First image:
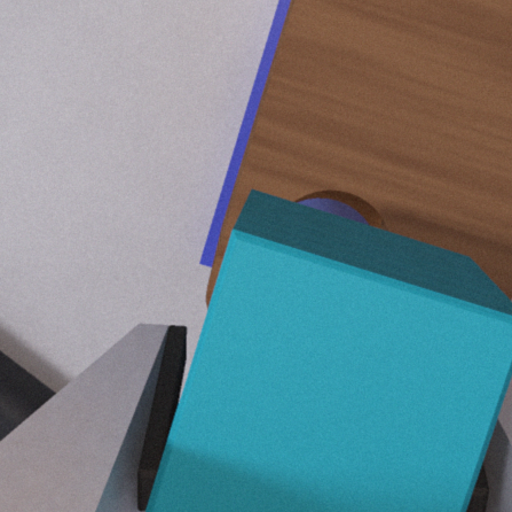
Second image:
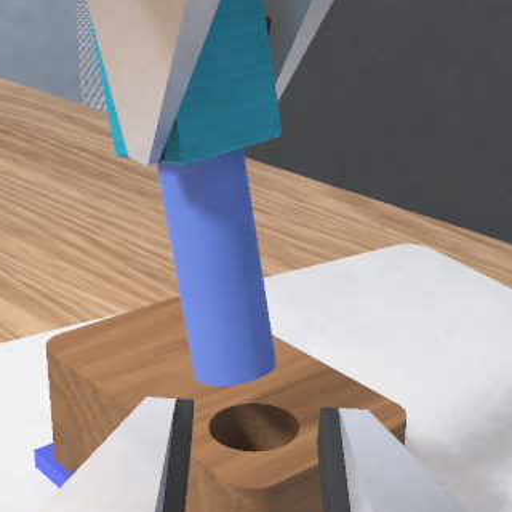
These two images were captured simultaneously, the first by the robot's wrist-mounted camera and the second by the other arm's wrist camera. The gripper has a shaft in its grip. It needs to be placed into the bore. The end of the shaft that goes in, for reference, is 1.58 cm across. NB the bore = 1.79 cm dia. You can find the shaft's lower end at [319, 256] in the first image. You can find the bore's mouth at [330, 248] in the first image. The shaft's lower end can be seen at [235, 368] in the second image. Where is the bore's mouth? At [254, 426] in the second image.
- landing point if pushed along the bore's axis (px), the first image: [318, 227]
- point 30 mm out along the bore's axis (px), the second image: [255, 286]
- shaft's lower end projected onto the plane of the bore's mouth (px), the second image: [235, 425]

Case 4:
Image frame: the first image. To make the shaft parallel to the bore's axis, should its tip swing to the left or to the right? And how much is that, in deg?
1 deg right
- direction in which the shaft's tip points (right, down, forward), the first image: [-0.01, -0.11, 0.99]
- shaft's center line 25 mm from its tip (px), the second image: [214, 243]

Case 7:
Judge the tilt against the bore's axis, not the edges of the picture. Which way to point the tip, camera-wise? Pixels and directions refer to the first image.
Toward the camera.

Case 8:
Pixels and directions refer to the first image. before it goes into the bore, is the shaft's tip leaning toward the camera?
no
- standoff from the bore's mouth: 13 mm

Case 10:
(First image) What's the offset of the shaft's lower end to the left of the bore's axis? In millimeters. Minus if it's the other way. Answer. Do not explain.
1

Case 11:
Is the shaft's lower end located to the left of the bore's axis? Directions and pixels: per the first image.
yes
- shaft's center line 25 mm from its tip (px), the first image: [323, 292]
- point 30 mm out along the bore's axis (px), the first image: [334, 332]
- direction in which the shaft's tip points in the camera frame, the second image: [0.15, 0.94, 0.30]

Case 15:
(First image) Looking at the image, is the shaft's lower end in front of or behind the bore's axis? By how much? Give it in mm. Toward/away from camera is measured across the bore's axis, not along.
3 mm in front

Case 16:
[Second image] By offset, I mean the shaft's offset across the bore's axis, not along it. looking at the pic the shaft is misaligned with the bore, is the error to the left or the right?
to the left

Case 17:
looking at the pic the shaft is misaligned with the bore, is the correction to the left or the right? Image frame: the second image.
to the right
